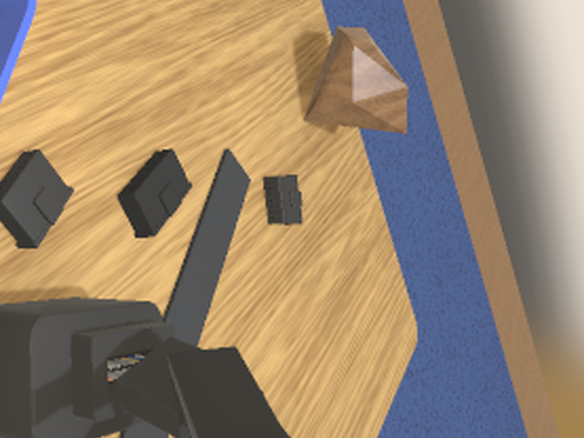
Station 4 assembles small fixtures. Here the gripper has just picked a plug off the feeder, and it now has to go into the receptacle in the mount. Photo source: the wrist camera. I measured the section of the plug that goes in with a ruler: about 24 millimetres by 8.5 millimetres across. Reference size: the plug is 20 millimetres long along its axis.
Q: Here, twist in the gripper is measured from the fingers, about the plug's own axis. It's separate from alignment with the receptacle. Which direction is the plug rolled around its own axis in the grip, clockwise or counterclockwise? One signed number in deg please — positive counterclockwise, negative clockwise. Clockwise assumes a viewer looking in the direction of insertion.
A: -1
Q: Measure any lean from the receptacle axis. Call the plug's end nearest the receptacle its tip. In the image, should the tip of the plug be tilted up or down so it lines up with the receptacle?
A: down
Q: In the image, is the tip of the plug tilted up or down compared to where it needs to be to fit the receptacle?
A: up
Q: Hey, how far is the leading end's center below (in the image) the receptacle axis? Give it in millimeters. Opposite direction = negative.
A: 0
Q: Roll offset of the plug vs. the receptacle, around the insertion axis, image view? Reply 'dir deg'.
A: ccw 22
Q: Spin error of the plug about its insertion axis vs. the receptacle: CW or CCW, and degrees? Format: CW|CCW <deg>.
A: CCW 22
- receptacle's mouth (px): (137, 369)
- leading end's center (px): (145, 370)
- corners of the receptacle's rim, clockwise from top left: (106, 357), (164, 346), (166, 380), (108, 395)
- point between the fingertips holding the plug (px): (203, 386)
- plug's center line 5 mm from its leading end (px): (160, 377)
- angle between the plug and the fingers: 42°
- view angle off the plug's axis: 57°
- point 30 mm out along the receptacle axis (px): (239, 385)
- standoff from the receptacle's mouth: 3 mm
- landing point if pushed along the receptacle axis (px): (137, 368)
